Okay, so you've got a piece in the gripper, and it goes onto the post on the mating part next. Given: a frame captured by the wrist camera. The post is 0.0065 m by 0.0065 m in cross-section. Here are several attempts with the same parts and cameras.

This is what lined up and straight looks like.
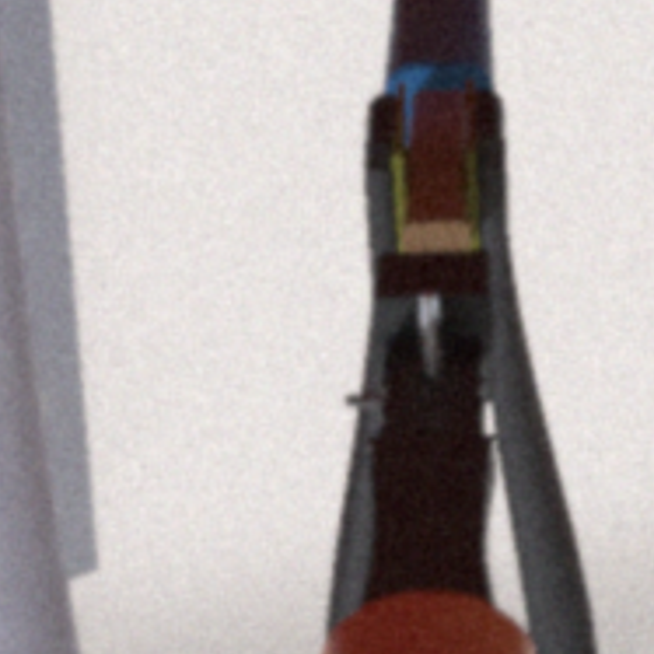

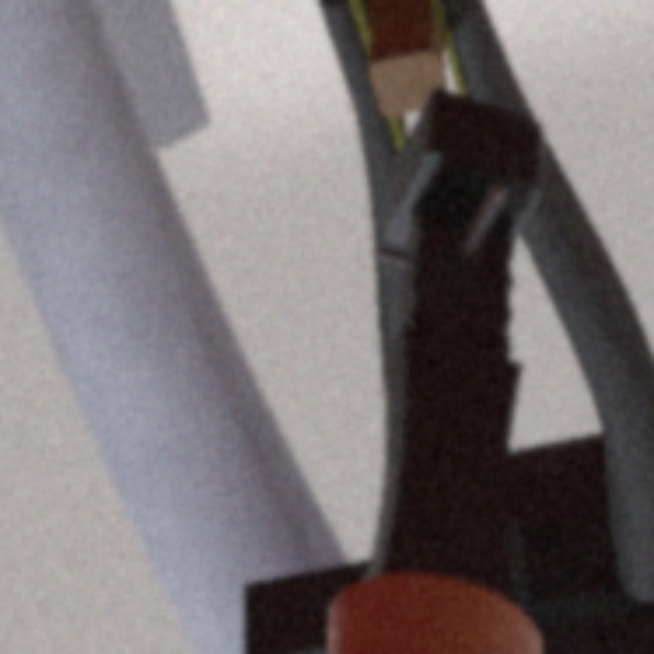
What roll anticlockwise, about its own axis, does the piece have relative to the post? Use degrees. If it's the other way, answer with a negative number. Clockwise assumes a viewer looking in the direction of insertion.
-34
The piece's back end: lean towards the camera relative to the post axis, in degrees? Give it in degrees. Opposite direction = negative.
0
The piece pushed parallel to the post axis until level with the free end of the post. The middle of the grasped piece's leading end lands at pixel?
(461, 84)

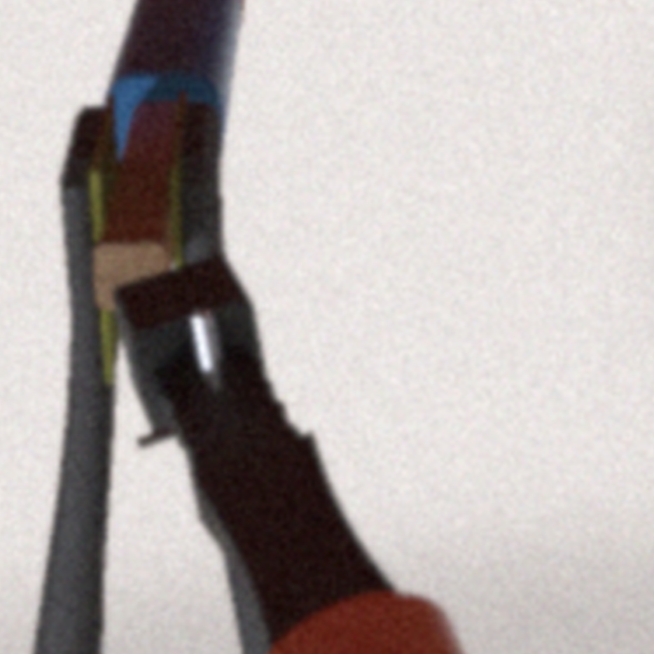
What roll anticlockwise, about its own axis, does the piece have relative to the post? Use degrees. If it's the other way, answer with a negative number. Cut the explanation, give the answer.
8
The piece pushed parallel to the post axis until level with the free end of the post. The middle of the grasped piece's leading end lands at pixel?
(183, 287)

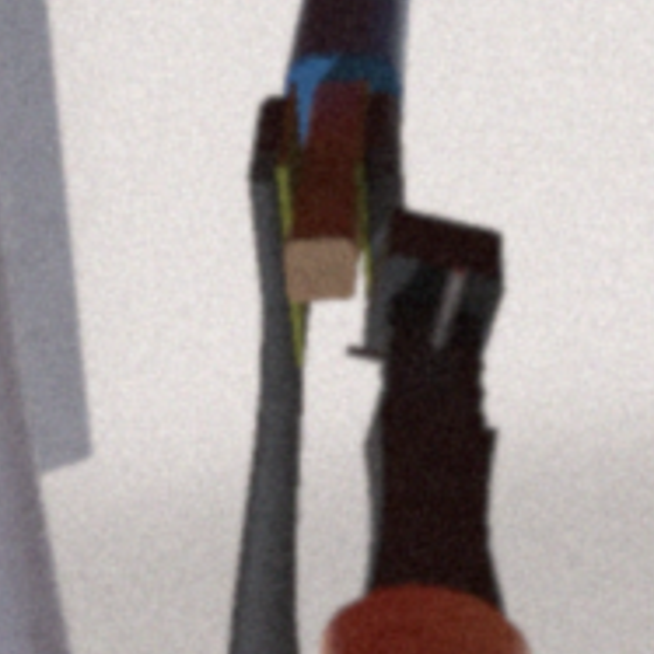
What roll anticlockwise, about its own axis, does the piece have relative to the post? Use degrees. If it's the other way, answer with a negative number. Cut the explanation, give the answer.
-17
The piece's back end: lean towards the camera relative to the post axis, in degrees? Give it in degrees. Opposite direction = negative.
0
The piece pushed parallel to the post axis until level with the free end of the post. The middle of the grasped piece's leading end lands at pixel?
(434, 247)

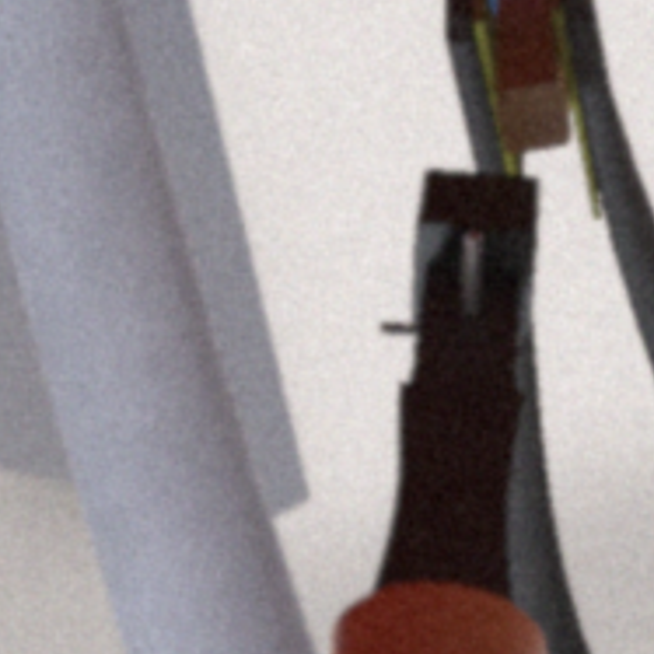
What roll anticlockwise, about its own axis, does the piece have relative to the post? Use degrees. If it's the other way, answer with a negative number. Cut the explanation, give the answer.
-14
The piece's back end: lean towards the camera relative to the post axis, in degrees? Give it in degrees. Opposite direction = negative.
-5
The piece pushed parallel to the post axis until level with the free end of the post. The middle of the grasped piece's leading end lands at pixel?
(479, 194)

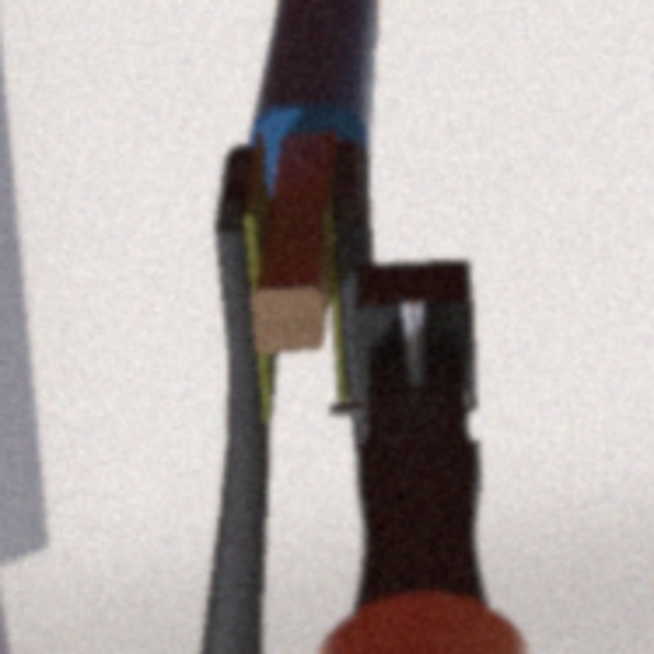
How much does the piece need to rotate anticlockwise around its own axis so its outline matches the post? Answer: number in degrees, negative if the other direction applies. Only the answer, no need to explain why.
0
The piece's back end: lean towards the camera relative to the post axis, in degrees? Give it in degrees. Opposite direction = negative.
2
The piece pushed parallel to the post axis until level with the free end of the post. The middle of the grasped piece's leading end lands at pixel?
(415, 309)

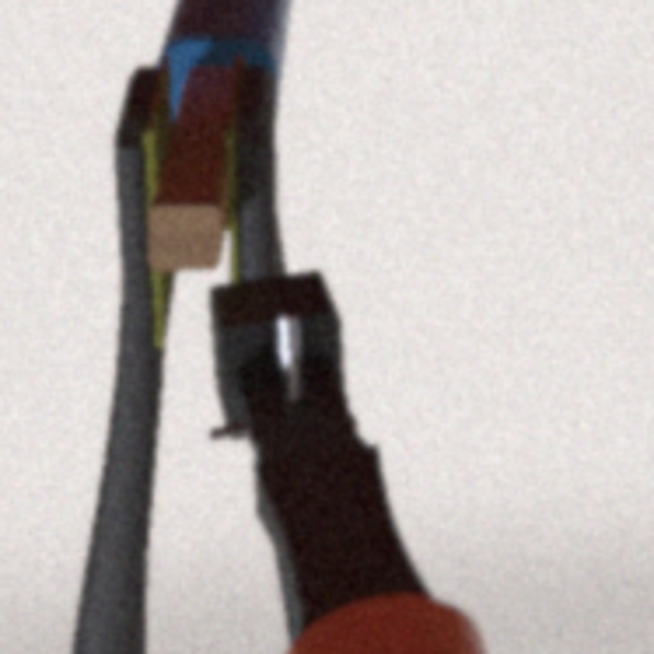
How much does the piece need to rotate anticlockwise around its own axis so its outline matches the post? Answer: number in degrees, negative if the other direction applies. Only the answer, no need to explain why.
-3
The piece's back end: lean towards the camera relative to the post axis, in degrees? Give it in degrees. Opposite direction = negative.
4
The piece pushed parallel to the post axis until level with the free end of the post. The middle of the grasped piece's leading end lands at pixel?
(269, 319)

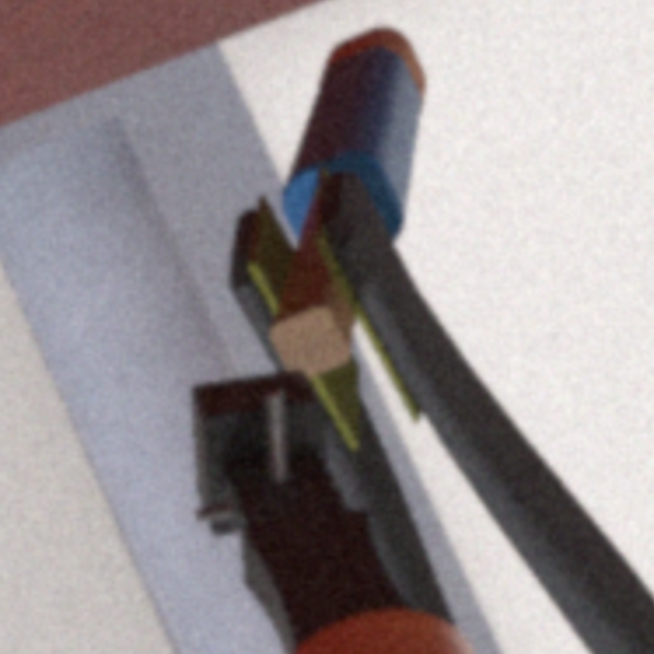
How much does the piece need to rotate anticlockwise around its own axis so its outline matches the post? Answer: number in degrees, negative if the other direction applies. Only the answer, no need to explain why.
22
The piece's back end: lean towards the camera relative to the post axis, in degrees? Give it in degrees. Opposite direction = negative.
12
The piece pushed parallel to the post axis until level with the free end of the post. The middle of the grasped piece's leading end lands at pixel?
(271, 360)
